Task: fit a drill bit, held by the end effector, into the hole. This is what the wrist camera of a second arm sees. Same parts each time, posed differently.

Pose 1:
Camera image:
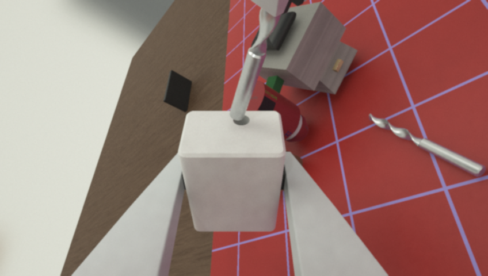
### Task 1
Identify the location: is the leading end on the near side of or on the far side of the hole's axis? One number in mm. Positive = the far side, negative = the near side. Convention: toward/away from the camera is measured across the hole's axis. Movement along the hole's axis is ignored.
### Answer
-1.4
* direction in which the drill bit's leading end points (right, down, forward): [-0.24, 0.59, 0.77]

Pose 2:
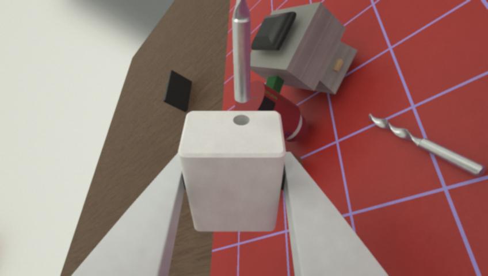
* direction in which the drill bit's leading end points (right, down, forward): [0.01, 0.74, 0.68]

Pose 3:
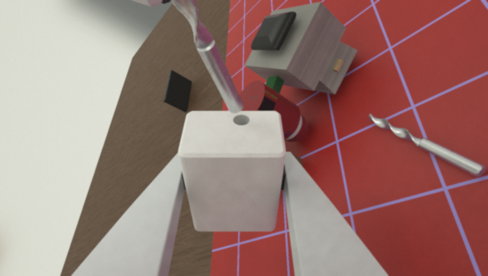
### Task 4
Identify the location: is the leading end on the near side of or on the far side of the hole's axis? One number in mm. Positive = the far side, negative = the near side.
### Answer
-1.7
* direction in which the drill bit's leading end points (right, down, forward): [0.29, 0.55, 0.78]

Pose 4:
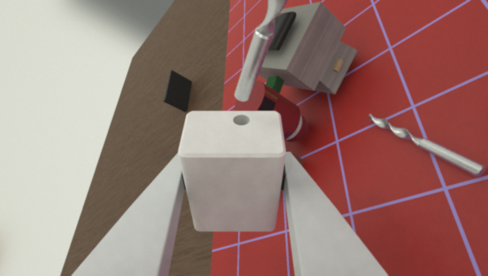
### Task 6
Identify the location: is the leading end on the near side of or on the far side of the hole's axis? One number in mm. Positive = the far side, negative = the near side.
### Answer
1.5
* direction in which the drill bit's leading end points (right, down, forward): [-0.24, 0.51, 0.83]

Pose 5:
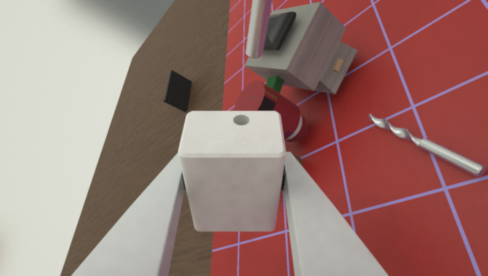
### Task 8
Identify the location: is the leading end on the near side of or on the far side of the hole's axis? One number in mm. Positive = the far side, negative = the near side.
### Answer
2.1
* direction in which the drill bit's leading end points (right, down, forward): [-0.11, 0.68, 0.73]

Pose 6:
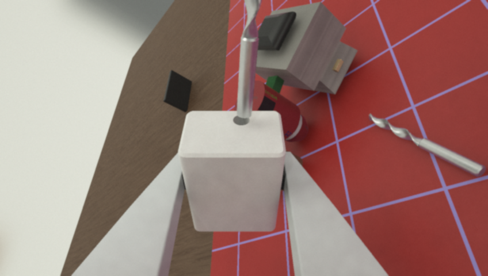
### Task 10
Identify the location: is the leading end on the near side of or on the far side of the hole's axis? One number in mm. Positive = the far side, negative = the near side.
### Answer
-1.8
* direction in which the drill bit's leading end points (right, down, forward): [-0.06, 0.78, 0.62]

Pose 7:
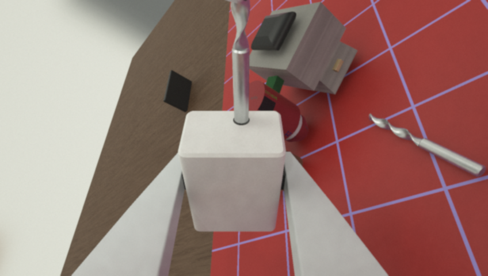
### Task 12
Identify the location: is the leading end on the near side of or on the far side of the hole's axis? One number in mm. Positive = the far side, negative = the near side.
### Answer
0.0
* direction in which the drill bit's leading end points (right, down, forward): [0.00, 0.73, 0.68]

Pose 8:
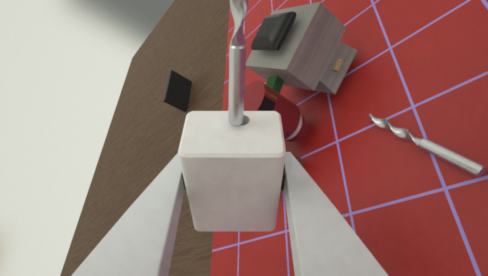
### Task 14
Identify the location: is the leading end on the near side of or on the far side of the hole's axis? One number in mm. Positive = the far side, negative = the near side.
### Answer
-2.2
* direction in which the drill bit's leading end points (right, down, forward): [-0.04, 0.83, 0.56]
